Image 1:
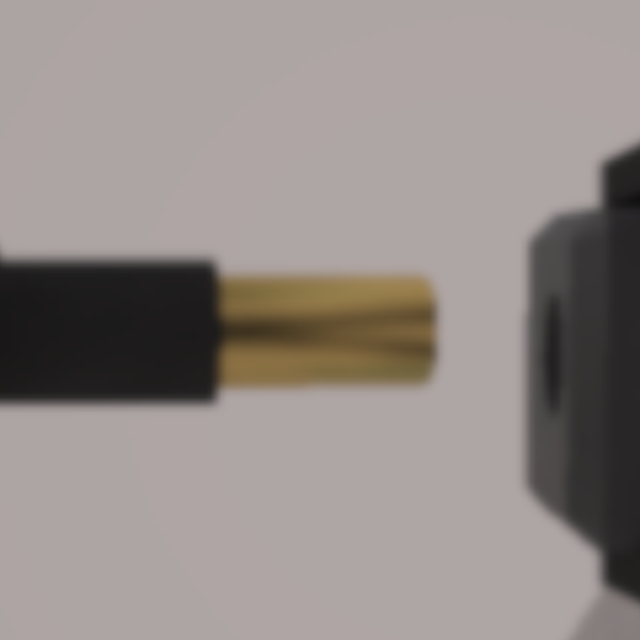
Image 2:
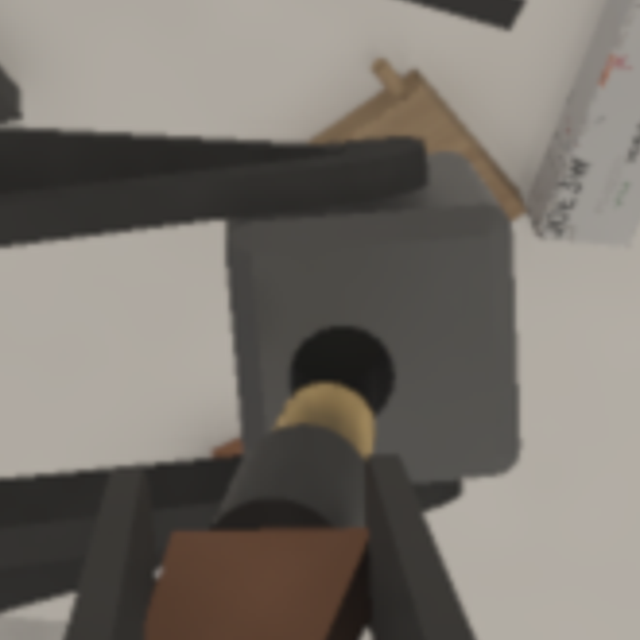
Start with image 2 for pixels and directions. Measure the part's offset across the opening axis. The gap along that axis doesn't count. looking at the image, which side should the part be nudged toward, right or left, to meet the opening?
right
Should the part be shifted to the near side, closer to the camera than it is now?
Yes
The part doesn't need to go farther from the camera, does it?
No, it doesn't.
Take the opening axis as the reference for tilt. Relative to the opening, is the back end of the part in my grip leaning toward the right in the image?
No
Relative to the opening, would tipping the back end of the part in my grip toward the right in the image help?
Yes
